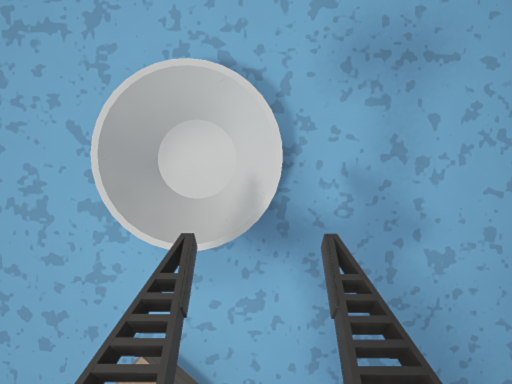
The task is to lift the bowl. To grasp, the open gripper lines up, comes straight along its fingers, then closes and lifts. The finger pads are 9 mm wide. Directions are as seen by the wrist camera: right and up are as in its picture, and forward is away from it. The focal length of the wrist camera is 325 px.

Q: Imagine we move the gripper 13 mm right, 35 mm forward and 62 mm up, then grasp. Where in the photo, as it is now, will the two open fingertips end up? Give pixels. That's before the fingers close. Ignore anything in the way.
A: [238, 95] and [334, 95]

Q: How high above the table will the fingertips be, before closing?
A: 46 mm

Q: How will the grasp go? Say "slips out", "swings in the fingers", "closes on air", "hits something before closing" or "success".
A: closes on air

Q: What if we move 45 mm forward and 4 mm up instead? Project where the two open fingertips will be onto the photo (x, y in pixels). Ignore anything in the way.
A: [212, 218] and [303, 218]

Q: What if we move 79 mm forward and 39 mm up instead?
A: [220, 156] and [295, 156]

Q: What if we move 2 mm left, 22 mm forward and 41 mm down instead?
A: [200, 330] and [306, 330]

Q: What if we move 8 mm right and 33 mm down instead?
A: [217, 331] and [343, 332]

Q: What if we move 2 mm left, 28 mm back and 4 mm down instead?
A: [170, 270] and [335, 271]

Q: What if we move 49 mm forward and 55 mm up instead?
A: [213, 116] and [302, 117]

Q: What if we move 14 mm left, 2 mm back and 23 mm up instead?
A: [155, 176] and [283, 176]
